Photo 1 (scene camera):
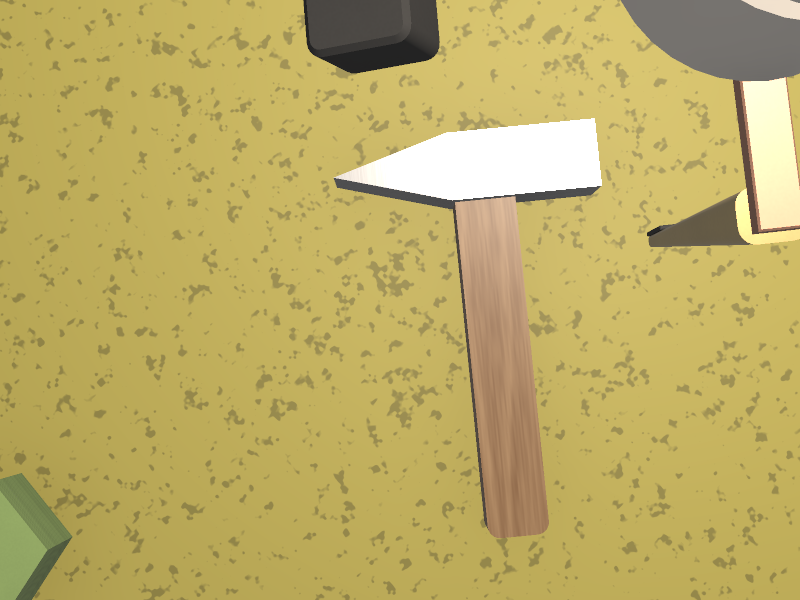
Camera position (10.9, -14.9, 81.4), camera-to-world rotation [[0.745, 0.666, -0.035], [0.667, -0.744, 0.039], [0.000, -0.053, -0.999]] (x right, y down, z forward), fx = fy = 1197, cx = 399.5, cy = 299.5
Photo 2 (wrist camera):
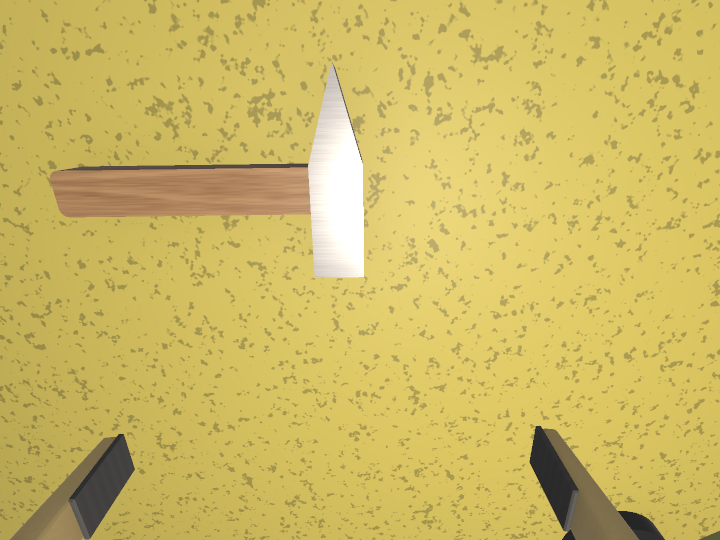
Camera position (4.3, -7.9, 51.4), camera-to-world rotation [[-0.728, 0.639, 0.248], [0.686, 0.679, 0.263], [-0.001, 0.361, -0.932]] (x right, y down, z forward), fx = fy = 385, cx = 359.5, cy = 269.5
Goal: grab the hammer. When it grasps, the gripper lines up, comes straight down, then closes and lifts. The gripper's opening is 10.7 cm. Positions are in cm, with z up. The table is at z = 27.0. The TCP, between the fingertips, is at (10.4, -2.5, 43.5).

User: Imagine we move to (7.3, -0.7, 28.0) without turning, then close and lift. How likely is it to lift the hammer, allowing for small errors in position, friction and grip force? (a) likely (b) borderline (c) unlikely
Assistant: b
